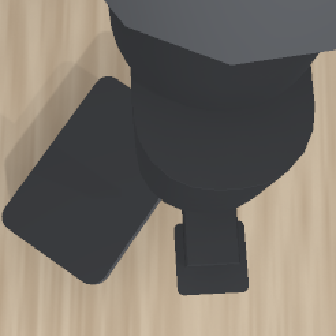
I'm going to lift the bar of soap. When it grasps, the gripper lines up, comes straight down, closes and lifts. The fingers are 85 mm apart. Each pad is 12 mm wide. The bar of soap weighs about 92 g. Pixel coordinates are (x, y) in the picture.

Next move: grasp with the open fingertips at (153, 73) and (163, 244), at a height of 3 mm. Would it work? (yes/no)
no
